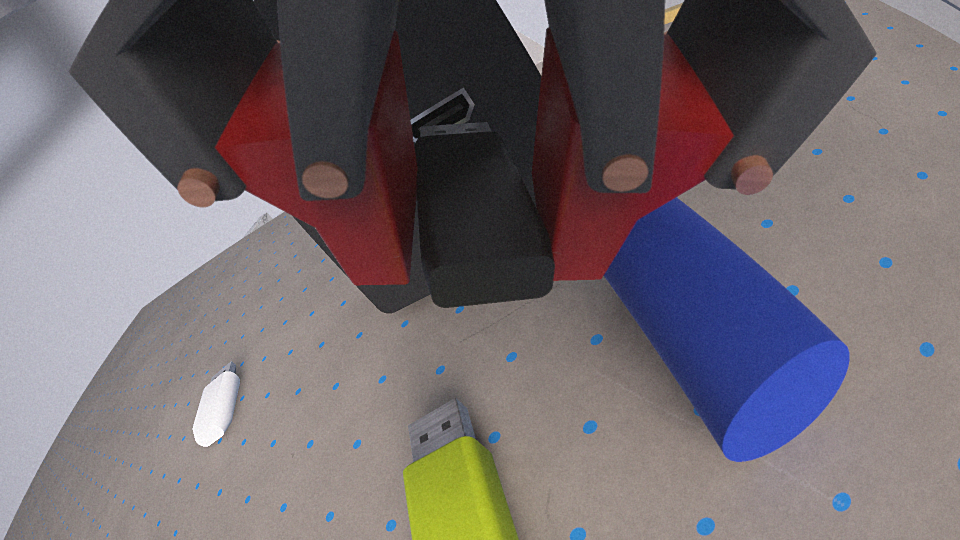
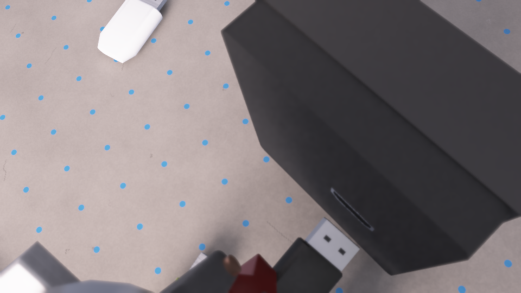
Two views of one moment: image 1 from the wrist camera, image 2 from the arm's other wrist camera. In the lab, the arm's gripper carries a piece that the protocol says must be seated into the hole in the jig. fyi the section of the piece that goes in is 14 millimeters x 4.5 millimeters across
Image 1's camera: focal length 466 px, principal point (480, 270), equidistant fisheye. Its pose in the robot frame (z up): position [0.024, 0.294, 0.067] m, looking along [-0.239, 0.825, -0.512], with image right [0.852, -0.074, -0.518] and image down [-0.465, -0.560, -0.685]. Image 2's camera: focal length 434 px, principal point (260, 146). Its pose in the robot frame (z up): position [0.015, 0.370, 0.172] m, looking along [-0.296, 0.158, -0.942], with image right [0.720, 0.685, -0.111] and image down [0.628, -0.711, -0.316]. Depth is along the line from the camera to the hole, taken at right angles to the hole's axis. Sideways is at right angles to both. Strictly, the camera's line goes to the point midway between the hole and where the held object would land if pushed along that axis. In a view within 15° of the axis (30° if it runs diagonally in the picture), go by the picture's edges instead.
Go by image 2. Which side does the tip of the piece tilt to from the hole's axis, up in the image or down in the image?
Up

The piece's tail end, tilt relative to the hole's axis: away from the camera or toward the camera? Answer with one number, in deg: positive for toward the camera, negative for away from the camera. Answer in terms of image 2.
-4.8

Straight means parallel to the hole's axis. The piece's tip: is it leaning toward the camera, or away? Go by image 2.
toward

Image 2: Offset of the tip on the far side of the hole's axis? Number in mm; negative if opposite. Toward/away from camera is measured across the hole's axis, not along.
2.6

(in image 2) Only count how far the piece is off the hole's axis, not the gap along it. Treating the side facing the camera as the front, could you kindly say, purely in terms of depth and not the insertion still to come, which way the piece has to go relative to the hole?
Toward the front

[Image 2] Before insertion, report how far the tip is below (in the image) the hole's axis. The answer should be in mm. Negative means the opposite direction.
2.3

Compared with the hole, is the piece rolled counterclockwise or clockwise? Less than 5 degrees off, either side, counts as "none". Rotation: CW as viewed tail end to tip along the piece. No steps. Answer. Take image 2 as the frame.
Clockwise
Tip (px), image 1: (454, 133)
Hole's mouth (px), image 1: (440, 119)
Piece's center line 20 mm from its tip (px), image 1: (464, 174)
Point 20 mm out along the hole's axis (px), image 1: (433, 152)
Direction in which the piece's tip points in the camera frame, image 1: [-0.14, -0.61, 0.78]
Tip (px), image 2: (340, 231)
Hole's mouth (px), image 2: (351, 210)
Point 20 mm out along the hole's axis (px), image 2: (302, 258)
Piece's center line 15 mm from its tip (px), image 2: (308, 271)
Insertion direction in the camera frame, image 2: [0.73, -0.67, 0.14]
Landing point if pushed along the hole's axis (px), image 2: (356, 216)
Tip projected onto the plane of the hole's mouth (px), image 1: (455, 124)
